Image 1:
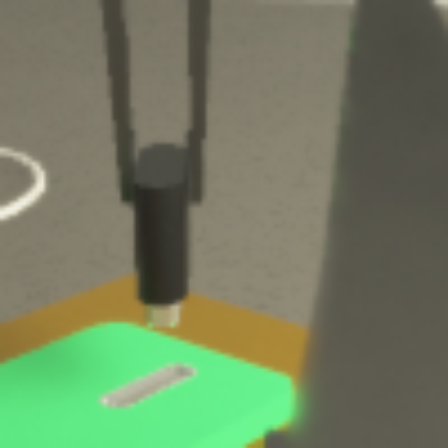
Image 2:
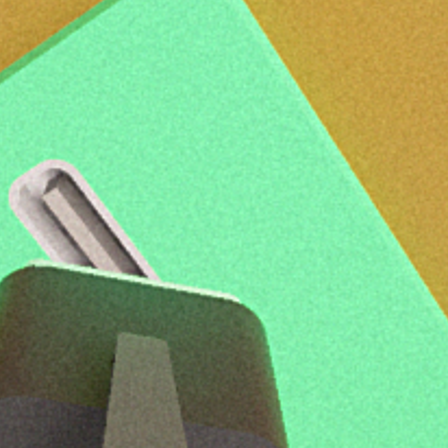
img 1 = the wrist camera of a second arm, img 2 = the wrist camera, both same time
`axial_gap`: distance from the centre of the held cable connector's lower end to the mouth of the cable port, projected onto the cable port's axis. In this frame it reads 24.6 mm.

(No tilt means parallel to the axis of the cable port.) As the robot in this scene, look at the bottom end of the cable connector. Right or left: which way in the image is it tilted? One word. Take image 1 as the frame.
left

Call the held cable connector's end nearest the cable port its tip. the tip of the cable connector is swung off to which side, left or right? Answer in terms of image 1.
left

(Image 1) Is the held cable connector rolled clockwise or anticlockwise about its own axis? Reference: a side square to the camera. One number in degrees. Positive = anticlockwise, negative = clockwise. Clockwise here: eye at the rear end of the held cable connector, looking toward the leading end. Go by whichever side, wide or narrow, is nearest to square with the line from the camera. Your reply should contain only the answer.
-5

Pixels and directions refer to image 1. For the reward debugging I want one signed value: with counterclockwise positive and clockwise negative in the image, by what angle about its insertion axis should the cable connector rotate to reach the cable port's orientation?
-44°

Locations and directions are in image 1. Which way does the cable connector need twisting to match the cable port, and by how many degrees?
Clockwise, 44°

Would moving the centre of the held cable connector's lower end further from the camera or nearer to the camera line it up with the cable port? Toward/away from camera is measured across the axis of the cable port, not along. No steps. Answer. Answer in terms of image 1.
further

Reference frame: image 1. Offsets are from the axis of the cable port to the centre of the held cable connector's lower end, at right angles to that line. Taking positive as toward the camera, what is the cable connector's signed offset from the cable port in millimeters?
+6.1 mm

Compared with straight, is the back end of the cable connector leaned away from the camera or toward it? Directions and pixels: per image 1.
Toward the camera

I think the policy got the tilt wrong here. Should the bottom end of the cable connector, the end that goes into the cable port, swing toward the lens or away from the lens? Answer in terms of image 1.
toward
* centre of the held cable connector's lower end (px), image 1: (165,303)
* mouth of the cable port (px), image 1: (149,385)
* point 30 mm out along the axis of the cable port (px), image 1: (137,276)
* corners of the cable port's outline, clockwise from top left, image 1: (99,400), (176,364), (197,371), (120,408)
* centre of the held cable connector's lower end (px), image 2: (129,306)
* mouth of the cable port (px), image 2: (96,256)
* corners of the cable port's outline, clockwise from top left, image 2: (9,194), (60,160), (178,316), (129,345)
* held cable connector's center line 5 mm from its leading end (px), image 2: (129,325)
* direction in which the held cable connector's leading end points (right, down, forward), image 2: [-0.07, -0.51, 0.86]
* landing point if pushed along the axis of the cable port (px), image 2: (146,219)
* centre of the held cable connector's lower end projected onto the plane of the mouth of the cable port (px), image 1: (174,392)

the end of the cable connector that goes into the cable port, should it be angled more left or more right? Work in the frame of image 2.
right

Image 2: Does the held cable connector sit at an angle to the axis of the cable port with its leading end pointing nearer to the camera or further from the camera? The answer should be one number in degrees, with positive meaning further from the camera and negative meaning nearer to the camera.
4

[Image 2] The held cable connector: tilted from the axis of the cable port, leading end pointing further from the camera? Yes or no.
yes
